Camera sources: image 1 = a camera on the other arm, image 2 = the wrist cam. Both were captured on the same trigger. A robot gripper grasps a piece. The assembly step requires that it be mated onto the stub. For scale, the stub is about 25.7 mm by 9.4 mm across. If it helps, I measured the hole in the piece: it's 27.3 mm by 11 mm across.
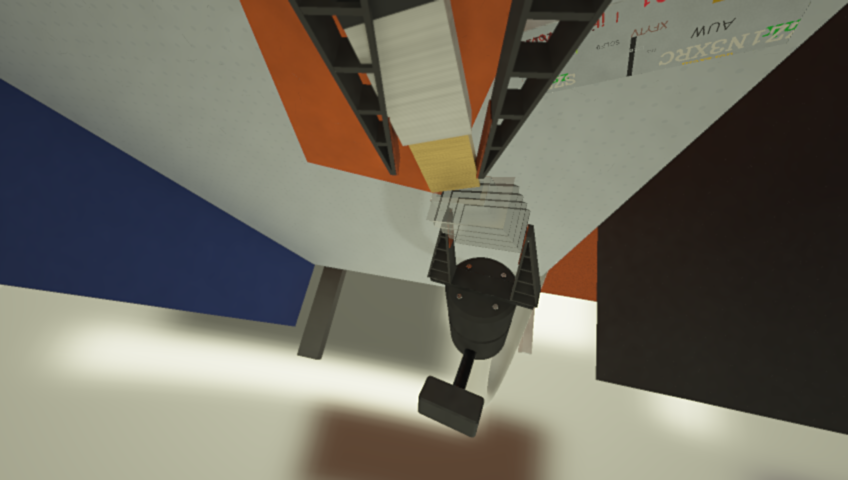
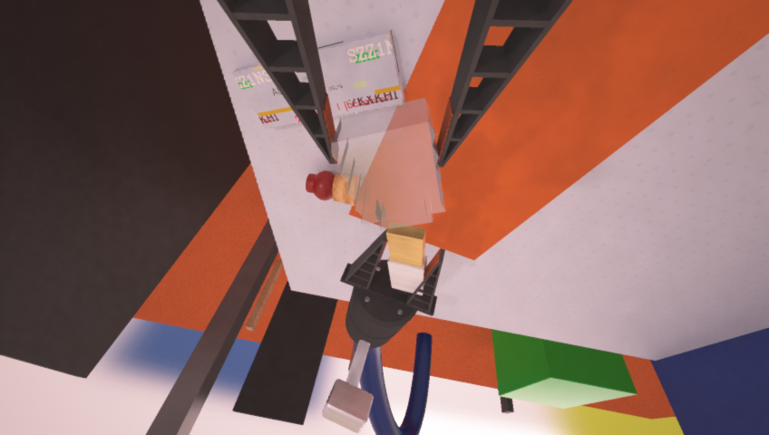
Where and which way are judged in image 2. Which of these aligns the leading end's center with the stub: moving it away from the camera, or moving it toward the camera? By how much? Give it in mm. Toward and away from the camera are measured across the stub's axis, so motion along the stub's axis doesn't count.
Toward, 2.9 mm
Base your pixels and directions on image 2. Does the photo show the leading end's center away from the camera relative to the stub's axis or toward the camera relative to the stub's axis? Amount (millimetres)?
Away, 2.9 mm
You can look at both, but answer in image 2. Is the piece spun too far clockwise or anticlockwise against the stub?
anticlockwise
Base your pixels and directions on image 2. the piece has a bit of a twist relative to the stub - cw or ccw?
ccw
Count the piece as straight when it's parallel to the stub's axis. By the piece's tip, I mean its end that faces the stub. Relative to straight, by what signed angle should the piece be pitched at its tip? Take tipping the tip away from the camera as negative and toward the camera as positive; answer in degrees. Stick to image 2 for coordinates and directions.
-8°
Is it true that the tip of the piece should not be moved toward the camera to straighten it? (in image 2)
Yes
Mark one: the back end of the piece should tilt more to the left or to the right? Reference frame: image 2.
right
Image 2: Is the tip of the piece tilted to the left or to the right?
The tip is tilted to the right.
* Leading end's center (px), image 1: [459, 189]
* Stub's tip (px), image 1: [455, 182]
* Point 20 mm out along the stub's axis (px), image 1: [462, 202]
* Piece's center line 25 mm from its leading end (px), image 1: [474, 207]
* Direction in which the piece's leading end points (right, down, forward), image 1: [-0.47, -0.31, -0.82]
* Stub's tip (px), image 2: [405, 230]
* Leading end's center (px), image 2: [406, 217]
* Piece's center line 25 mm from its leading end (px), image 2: [398, 187]
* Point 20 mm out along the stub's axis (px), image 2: [404, 211]
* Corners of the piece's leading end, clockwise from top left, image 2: [382, 212], [431, 204], [433, 222], [380, 230]
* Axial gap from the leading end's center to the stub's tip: 11.1 mm
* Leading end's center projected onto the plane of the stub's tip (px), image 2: [406, 227]
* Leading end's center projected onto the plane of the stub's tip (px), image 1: [455, 177]
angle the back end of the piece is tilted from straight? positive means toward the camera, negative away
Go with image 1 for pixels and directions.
-2°
